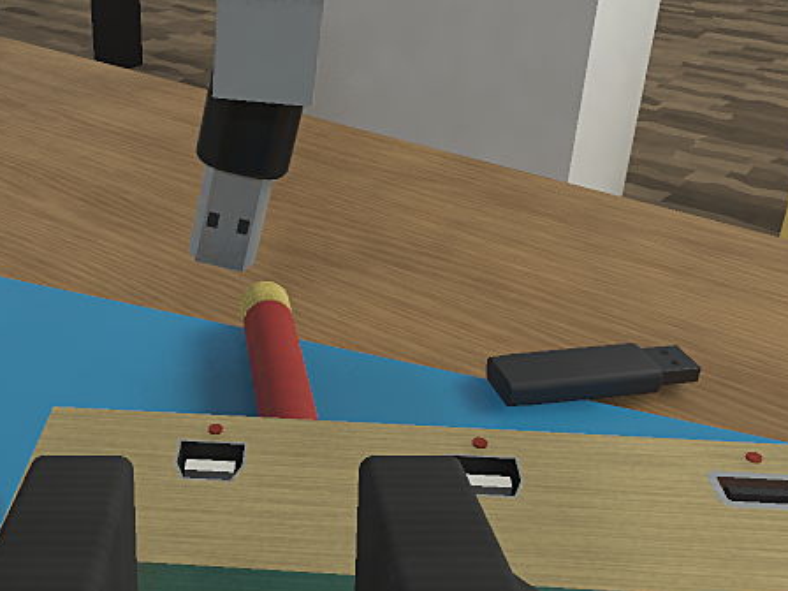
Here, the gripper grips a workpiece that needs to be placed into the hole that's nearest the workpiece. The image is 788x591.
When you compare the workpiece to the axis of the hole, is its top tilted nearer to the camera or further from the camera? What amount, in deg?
Further, 2 degrees
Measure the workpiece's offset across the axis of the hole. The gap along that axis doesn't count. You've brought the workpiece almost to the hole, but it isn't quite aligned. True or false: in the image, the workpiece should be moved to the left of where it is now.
True
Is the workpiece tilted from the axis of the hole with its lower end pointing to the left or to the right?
Left
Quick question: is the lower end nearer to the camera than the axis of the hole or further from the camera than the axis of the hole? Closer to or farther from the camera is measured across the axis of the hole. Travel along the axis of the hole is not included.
Further
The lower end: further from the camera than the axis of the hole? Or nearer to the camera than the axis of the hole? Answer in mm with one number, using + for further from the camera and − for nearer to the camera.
+4.2
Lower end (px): (221, 255)
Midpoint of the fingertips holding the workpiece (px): (269, 71)
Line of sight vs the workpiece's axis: 67 degrees
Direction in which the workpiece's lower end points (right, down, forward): [-0.21, 0.88, 0.43]
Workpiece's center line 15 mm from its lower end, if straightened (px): (220, 135)
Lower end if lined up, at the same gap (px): (207, 271)
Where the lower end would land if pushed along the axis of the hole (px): (222, 440)
